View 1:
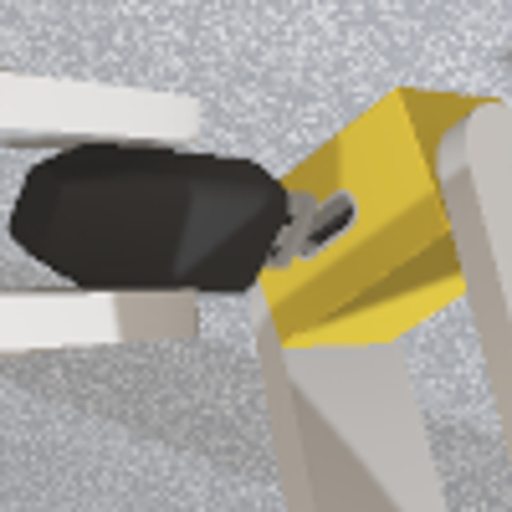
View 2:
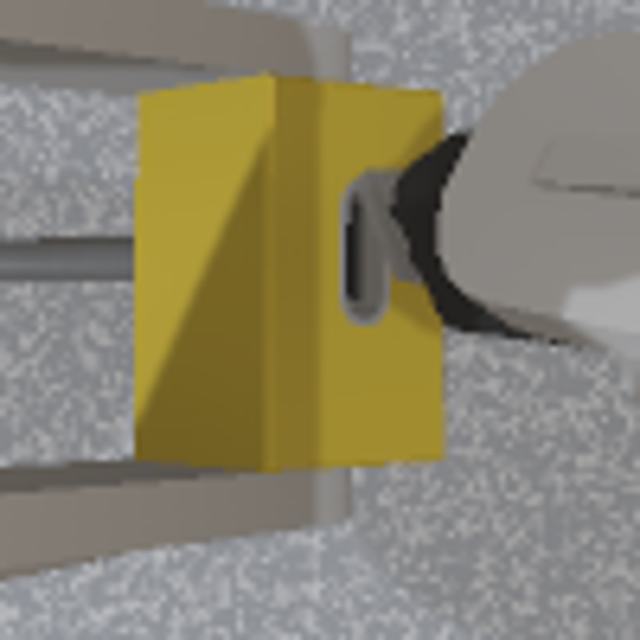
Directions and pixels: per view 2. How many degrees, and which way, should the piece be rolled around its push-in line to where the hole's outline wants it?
32° clockwise.
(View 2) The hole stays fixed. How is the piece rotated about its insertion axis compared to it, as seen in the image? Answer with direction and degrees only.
counterclockwise 32 degrees
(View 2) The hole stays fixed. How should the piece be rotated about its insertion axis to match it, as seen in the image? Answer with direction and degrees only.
clockwise 32 degrees
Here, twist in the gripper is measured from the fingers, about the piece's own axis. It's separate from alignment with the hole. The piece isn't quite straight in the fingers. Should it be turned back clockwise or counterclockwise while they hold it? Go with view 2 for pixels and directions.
It should be turned back counterclockwise, 31 degrees.
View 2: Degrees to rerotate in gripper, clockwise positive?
-31°
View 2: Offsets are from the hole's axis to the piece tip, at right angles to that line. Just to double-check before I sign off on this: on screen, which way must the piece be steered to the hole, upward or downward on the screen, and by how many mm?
Downward, 1.7 mm
